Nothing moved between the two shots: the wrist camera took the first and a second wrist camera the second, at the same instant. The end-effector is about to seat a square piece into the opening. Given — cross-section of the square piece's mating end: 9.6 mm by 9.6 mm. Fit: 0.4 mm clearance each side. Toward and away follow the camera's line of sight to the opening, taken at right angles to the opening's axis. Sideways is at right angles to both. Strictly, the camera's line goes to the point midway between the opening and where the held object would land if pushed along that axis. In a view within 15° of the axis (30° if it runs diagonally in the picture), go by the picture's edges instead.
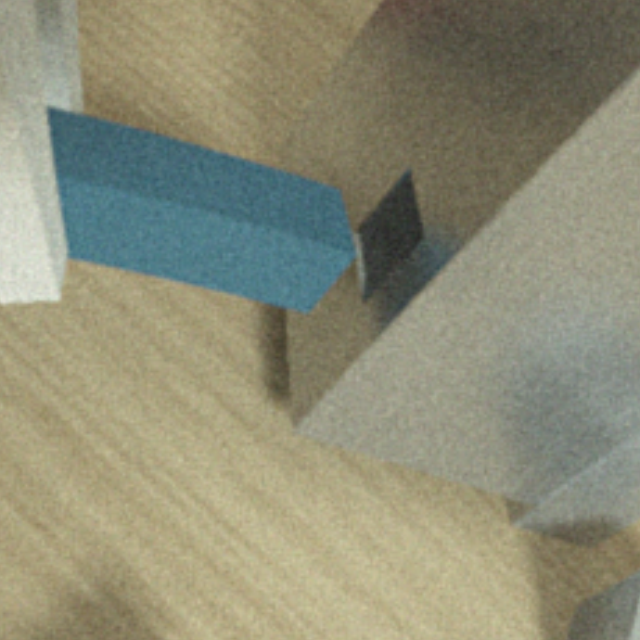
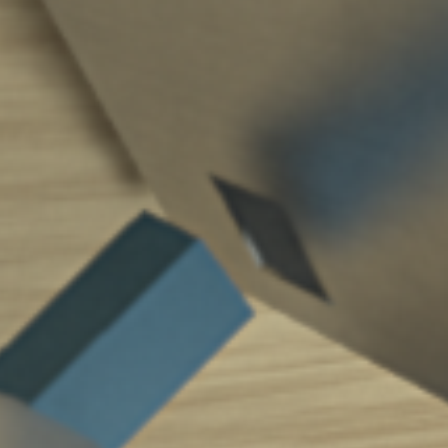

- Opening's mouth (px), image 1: (386, 234)
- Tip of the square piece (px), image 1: (324, 251)
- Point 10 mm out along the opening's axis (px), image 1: (301, 200)
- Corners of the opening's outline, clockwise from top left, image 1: (408, 170), (422, 236), (364, 301), (355, 233)
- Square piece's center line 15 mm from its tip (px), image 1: (190, 214)
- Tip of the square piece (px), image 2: (199, 261)
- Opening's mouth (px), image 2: (269, 238)
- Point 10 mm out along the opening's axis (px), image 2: (178, 313)
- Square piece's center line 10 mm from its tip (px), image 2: (116, 342)
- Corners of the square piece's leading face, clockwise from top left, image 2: (142, 208), (200, 238), (256, 314), (197, 281)
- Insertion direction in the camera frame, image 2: [0.77, -0.63, 0.07]
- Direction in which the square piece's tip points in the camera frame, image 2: [0.71, -0.70, 0.01]
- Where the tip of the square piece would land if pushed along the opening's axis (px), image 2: (240, 227)
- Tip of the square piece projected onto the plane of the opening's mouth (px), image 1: (362, 266)

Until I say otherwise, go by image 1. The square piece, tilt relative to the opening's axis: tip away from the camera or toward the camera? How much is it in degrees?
5 degrees away

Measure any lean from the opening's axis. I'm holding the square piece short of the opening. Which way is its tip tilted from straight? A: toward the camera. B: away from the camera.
B

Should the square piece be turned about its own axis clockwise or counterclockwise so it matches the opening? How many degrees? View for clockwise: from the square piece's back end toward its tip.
0 degrees

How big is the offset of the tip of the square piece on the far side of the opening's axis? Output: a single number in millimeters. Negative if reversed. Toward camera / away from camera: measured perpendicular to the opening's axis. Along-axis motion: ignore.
2.5

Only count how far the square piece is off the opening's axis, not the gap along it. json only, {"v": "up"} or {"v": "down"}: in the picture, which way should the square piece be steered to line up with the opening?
{"v": "up"}

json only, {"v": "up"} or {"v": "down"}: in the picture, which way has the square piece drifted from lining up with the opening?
{"v": "down"}

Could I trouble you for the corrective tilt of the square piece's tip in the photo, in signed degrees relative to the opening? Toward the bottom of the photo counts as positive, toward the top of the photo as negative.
+4°

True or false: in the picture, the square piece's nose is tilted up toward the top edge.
True

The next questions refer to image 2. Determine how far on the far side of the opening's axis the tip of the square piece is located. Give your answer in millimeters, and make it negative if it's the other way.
4.1

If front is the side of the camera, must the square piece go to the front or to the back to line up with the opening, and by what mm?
To the front, 4.1 mm.
